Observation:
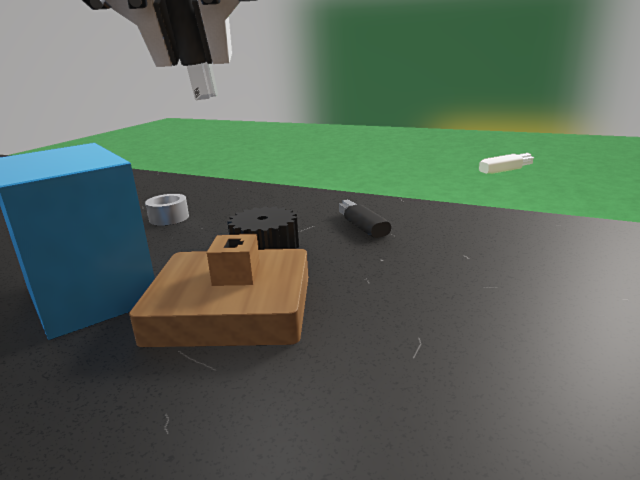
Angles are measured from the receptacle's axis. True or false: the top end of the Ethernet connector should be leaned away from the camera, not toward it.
True
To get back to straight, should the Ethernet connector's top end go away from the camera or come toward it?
Away
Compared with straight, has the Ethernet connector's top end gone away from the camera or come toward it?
Toward
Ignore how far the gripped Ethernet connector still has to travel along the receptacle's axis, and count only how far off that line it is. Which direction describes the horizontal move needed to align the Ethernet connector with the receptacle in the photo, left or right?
Right
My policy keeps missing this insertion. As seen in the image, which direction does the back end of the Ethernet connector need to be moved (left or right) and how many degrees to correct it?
Right, 6 degrees
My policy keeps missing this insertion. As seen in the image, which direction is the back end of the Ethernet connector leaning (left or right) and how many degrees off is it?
Left, 6 degrees
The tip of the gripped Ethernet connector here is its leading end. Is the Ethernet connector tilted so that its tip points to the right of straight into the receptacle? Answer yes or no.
yes
